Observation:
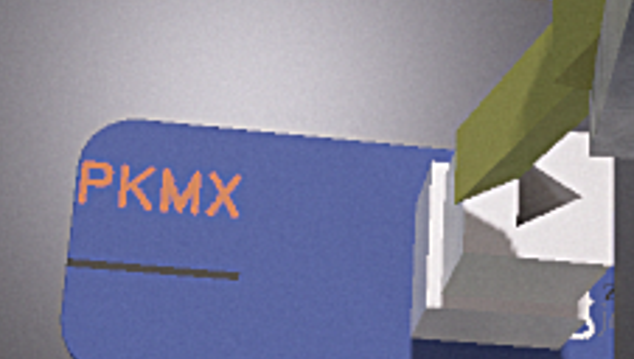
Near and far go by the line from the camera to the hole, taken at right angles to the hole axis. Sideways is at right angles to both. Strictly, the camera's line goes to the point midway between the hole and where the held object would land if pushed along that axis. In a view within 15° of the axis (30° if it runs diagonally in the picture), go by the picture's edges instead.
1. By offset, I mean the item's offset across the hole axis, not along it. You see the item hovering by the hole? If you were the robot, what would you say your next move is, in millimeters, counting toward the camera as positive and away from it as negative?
-6.2 mm

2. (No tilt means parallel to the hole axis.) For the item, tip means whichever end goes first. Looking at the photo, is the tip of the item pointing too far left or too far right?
It's pointing too far left.

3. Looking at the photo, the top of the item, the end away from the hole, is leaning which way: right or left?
right

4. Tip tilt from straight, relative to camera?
5° toward the camera.

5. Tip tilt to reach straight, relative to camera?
5° away from the camera.

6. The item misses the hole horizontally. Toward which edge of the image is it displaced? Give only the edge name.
left
